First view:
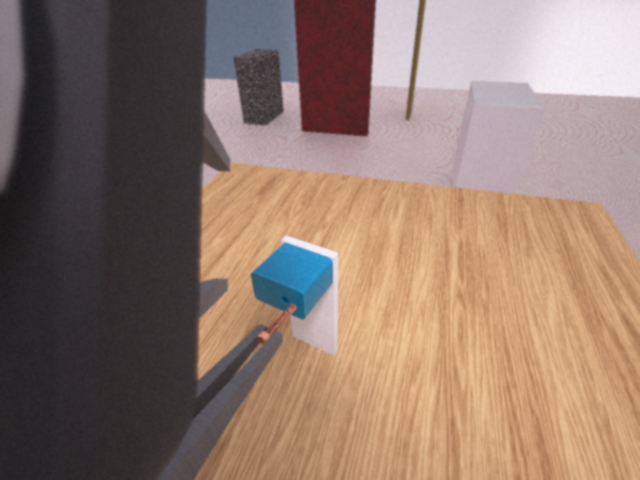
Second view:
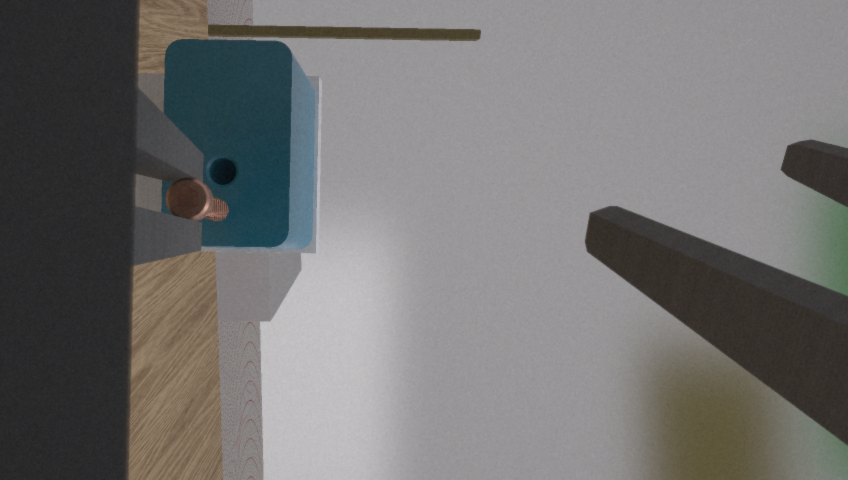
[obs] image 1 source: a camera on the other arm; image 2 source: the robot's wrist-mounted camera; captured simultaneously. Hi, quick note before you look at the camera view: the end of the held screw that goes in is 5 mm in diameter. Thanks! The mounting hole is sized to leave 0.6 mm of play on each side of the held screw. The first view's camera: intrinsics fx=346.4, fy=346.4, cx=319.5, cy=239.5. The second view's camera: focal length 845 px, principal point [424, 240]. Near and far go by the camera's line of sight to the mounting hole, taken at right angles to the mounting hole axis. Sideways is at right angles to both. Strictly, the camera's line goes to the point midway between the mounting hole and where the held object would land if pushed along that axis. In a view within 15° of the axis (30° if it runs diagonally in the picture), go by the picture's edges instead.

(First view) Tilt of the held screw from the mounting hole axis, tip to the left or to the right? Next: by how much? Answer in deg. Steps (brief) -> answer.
Tip at [293, 306]
30 mm back along its center line: [267, 333]
If it were straight, that would be at [268, 336]
The difference has a component of 2.2 px to the left
At about 1.54 px/mm, that's 2.2 / 1.54 = 1.4 mm
Its back end leans asin(1.4 / 30) = 3° that way, so its tip points to the right
Answer: right, 3 deg

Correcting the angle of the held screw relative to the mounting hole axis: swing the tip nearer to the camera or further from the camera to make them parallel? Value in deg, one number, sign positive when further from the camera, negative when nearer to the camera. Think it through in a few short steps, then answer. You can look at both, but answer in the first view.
Tip at [293, 306]
30 mm back along its center line: [267, 333]
If it were straight, that would be at [268, 336]
The difference has a component of 1.6 px nearer to the camera
At about 0.72 px/mm, that's 1.6 / 0.72 = 2.2 mm
Its back end leans asin(2.2 / 30) = 4° that way, so its tip points further from the camera
Answer: -4

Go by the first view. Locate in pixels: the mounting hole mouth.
[284, 300]

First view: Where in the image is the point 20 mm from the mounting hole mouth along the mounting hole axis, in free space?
[267, 318]

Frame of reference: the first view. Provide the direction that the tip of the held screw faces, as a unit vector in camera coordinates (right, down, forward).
[0.51, -0.45, 0.74]

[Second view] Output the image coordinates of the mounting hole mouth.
[222, 171]

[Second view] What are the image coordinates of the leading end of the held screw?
[217, 210]

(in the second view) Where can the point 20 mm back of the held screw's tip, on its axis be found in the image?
[202, 204]

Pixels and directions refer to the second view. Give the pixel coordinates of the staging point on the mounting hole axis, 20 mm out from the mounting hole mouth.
[198, 160]

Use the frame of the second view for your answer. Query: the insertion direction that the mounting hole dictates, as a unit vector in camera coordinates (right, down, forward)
[-0.01, 0.02, 1.00]

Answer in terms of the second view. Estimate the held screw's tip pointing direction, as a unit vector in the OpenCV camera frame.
[-0.09, 0.02, 1.00]

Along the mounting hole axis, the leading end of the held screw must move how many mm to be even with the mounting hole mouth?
1.5 mm

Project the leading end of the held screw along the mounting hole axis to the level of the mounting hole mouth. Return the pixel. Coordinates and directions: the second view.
[219, 210]

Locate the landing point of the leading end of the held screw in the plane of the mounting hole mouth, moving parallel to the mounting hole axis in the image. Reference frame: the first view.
[294, 304]

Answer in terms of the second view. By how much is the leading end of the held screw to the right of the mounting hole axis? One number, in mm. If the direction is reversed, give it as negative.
-0.6
